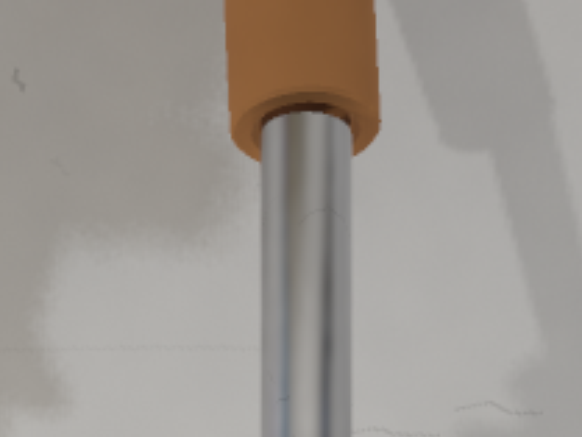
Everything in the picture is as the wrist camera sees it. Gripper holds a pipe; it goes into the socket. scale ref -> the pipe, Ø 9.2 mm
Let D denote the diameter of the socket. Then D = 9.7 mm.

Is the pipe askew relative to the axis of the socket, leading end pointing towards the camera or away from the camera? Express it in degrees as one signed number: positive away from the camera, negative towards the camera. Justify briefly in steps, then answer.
Leading end at x=306, y=135
20 mm back along its center line: x=306, y=332
If it were straight, that would be at x=315, y=330
The difference has a component of 1.8 px away from the camera
At about 3.12 px/mm, that's 1.8 / 3.12 = 0.6 mm
Its rear end leans asin(0.6 / 20) = 2° that way, so its leading end points towards the camera
Answer: -2
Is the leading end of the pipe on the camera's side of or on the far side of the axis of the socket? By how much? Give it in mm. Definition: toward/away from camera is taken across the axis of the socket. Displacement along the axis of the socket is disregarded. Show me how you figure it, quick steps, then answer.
Leading end at x=306, y=135, socket at x=305, y=133
Gap along the axis ≈ 2.6 mm
Pushed straight in, it lands at x=305, y=111
Its miss has a component of 22.4 px towards the camera
Scale that way ≈ 5.26 px/mm
Offset = 22.4 / 5.26 = 4.3 mm
Answer: Camera's side, 4.3 mm
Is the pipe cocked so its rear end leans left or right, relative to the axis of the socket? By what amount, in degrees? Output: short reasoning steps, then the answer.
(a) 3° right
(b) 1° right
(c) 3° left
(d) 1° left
Leading end at x=306, y=135
20 mm back along its center line: x=306, y=332
If it were straight, that would be at x=315, y=330
The difference has a component of 9.7 px left
At about 9.87 px/mm, that's 9.7 / 9.87 = 1.0 mm
Its rear end leans asin(1.0 / 20) = 3° that way, so its leading end points right
Answer: c
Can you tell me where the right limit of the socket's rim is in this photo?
x=350, y=130
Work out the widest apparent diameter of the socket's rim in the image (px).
90 px
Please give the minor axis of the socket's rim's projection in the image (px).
48 px
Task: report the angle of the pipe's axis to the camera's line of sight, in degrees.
63°
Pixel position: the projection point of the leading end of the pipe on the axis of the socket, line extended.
x=306, y=157
